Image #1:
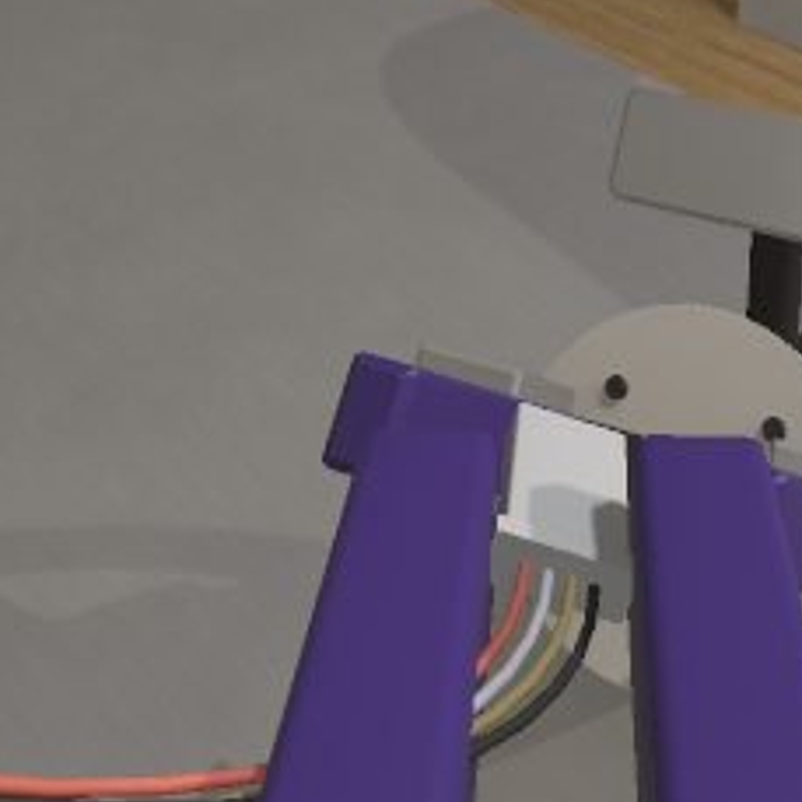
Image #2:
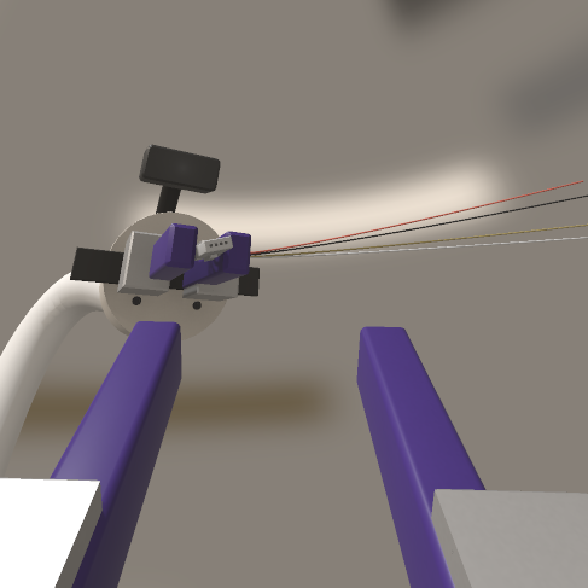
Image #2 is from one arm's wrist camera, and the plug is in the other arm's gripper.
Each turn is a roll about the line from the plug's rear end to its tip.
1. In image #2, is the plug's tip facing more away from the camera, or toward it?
Toward

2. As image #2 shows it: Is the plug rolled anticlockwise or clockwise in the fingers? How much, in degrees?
18° anticlockwise

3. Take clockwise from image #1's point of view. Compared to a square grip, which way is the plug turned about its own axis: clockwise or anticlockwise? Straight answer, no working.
Clockwise

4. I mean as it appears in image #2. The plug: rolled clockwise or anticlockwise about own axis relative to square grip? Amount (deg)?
18° anticlockwise
